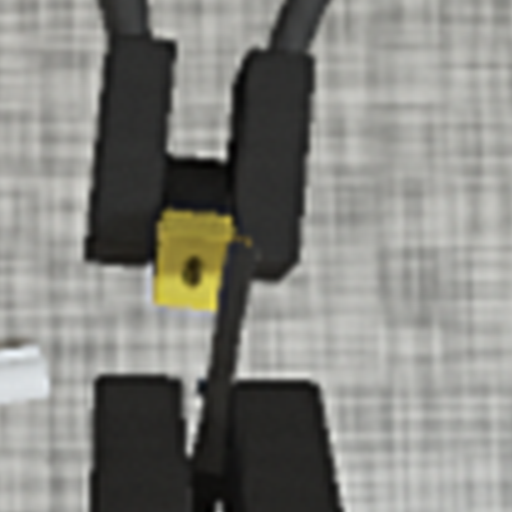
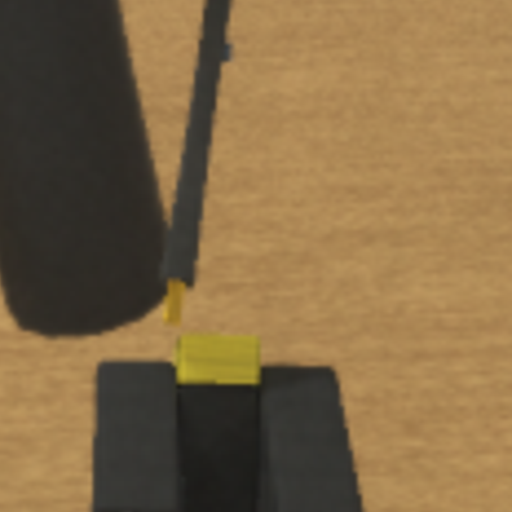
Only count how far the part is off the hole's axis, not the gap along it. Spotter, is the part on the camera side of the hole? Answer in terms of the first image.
Yes

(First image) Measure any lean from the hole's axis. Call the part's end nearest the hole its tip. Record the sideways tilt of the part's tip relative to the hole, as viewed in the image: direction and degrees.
Right, 6.6°

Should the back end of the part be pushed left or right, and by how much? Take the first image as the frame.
Right, 6.6°

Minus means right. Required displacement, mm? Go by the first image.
6.5 mm

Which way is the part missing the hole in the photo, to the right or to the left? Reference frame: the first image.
It's missing it to the right.

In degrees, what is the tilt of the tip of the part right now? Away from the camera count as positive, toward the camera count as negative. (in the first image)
+1.5°

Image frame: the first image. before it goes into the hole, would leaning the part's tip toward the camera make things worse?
no
